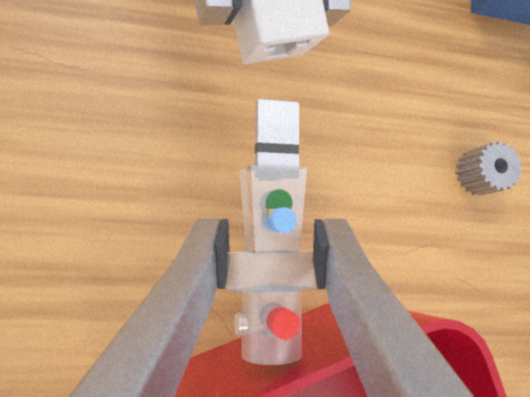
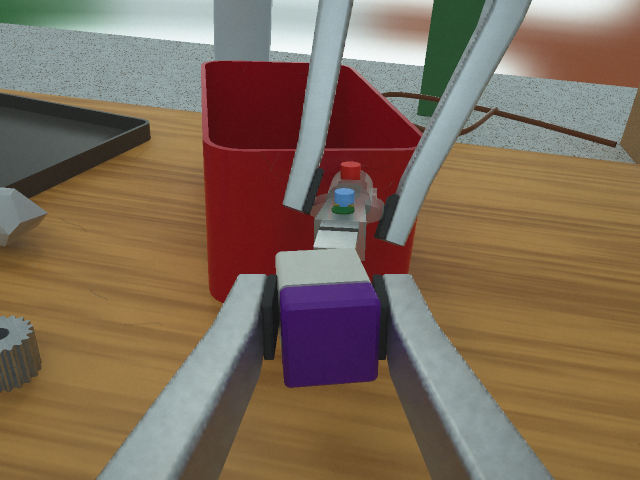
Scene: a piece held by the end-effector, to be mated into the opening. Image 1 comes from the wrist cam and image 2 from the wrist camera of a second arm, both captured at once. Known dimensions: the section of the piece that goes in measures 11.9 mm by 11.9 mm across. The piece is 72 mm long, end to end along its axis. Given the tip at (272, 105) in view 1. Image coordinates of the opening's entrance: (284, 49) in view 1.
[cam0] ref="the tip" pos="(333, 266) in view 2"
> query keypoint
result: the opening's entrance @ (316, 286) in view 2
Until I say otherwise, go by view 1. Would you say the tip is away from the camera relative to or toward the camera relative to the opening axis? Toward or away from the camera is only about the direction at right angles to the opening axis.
toward
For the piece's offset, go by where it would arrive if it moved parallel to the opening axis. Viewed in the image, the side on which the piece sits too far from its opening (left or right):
Left
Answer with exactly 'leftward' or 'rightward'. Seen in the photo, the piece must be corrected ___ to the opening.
rightward
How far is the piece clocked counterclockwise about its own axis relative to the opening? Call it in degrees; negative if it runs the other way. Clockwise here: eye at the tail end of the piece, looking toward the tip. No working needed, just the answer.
0
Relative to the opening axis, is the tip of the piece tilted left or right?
right
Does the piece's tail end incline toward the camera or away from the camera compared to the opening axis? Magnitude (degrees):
toward, 8°
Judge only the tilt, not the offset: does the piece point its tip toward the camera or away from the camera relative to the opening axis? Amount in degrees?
away, 8°
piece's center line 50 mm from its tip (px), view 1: (271, 277)
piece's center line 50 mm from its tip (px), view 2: (347, 206)
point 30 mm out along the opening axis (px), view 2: (305, 243)
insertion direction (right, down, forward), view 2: [0.13, 0.37, -0.92]
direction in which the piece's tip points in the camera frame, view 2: [-0.12, 0.41, -0.91]
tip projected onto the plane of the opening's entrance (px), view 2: (341, 289)
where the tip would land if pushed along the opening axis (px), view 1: (261, 54)
